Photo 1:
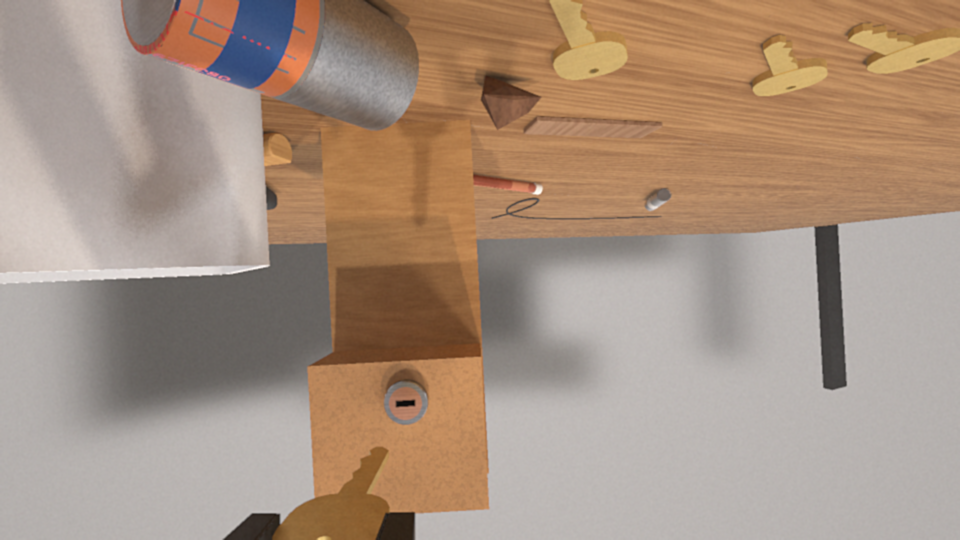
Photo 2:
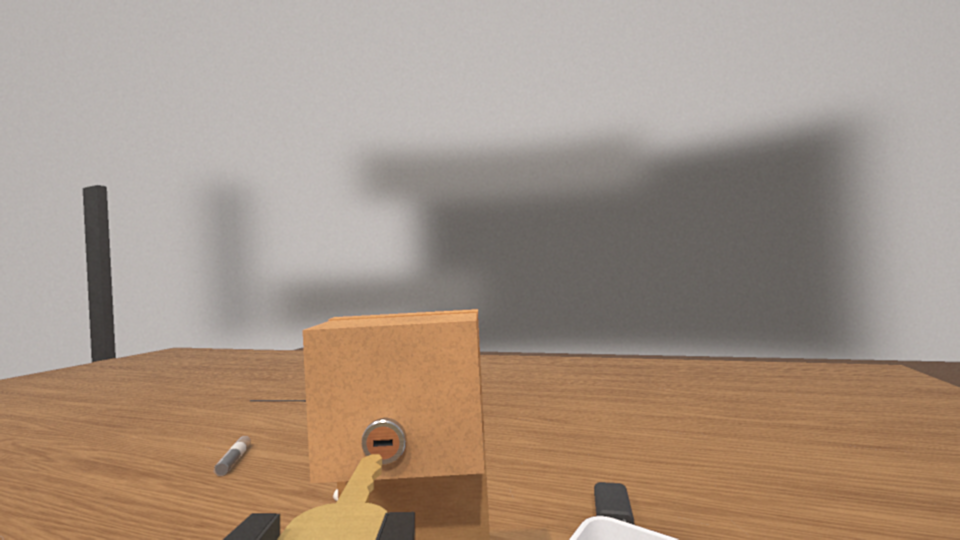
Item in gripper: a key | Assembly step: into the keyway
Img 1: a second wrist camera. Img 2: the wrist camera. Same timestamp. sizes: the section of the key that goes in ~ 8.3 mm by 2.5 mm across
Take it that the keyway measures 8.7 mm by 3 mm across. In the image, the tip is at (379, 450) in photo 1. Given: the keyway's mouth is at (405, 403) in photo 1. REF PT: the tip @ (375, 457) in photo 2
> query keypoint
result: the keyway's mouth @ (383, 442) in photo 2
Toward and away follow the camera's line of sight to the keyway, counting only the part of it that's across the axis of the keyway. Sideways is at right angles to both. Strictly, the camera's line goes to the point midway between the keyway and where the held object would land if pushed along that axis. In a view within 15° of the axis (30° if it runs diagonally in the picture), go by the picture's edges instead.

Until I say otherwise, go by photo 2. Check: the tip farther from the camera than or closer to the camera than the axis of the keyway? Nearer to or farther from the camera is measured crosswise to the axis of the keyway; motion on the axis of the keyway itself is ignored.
closer

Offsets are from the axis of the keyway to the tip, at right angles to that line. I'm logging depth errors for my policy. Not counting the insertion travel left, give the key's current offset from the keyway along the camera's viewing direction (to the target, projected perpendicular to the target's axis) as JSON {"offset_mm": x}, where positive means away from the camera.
{"offset_mm": -8}

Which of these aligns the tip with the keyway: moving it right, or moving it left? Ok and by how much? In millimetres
0 mm
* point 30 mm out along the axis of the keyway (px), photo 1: (391, 430)
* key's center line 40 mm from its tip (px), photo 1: (341, 516)
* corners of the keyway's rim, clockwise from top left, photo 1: (395, 400), (415, 399), (415, 406), (395, 407)
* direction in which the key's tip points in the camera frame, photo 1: [0.01, 0.00, 1.00]
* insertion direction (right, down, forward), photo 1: [-0.01, 0.00, 1.00]
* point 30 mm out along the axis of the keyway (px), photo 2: (364, 477)
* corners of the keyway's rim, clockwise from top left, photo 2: (372, 440), (392, 438), (393, 445), (373, 446)
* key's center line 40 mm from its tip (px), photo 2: (340, 526)
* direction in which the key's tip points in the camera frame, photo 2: [-0.02, 0.00, 1.00]
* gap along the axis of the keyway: 30 mm
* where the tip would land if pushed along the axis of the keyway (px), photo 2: (392, 426)
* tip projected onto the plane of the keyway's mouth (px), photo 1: (395, 420)
